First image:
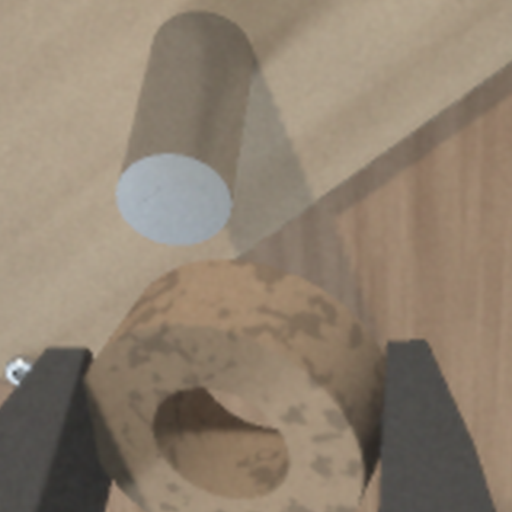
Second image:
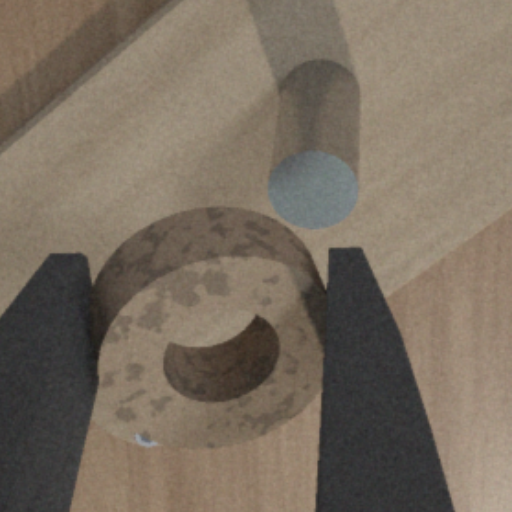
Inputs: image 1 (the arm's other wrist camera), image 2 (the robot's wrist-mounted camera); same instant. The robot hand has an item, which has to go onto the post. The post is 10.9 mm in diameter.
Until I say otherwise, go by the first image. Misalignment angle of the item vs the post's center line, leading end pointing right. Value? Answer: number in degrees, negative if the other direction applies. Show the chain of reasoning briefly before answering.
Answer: Leading end at (261, 375)
10 mm back along its center line: (216, 451)
If it were straight, that would be at (251, 459)
The difference has a component of 35.6 px left
At about 12.6 px/mm, that's 35.6 / 12.6 = 2.8 mm
Its rear end leans asin(2.8 / 10) = 16° that way, so its leading end points right
So: +16
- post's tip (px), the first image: (173, 200)
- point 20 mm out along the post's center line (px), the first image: (146, 340)
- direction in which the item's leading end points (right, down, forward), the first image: [0.24, -0.58, 0.78]
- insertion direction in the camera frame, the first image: [-0.03, -0.65, 0.76]
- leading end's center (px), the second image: (205, 302)
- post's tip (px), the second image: (313, 190)
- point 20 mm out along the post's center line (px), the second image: (305, 283)
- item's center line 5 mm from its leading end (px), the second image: (214, 331)
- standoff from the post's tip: 24.1 mm
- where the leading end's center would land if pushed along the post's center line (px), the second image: (227, 188)
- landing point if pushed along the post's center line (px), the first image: (282, 203)
